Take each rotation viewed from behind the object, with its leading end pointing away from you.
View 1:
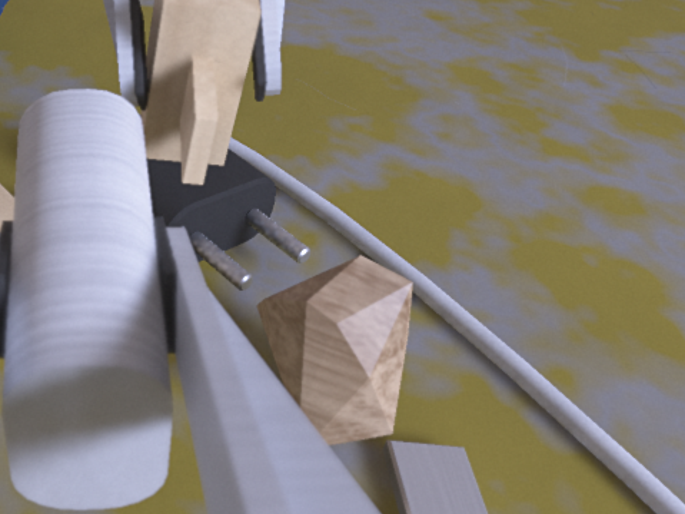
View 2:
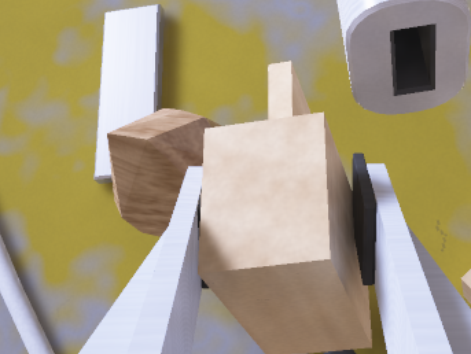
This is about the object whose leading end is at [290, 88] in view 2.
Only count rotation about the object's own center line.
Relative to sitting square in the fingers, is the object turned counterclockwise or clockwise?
Counterclockwise
